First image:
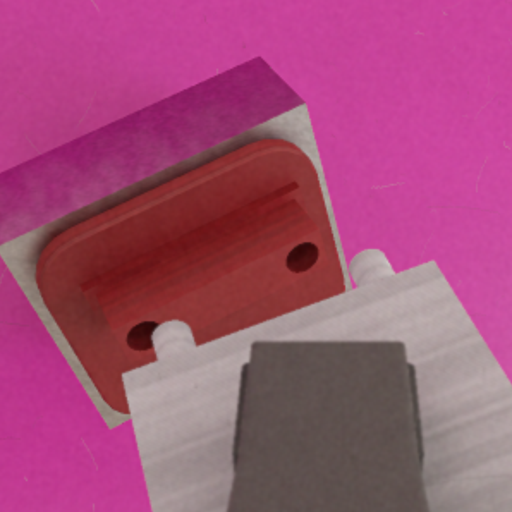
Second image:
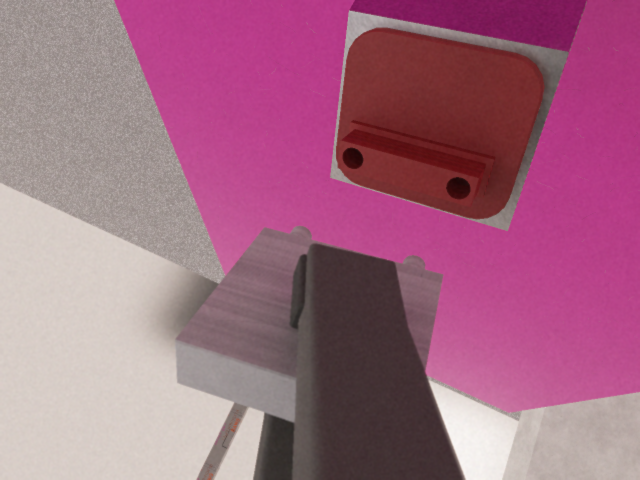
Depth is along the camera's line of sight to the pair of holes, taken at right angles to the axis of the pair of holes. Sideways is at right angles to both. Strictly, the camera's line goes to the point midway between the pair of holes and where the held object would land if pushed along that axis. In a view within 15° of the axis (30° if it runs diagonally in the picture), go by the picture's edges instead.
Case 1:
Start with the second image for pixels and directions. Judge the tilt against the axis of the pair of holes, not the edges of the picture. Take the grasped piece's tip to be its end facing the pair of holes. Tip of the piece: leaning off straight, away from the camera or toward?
Away
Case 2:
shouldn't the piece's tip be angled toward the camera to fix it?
yes
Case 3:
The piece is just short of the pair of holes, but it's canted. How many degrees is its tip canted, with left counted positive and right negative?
+7°
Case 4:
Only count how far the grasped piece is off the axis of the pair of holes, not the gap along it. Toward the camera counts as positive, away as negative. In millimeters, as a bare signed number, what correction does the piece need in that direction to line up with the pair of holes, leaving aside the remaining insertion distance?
18
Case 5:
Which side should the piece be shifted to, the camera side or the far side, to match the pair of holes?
The camera side, 18 mm.
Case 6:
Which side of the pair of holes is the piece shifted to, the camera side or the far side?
The far side, 18 mm.
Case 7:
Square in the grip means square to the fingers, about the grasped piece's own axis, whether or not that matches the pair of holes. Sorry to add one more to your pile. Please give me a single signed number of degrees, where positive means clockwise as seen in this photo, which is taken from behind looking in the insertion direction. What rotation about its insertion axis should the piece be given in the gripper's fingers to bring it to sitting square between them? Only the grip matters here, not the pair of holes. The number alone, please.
12
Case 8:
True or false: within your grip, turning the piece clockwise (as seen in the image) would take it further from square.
False
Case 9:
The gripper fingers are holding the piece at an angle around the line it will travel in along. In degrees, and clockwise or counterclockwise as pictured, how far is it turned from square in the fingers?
12 degrees, counterclockwise
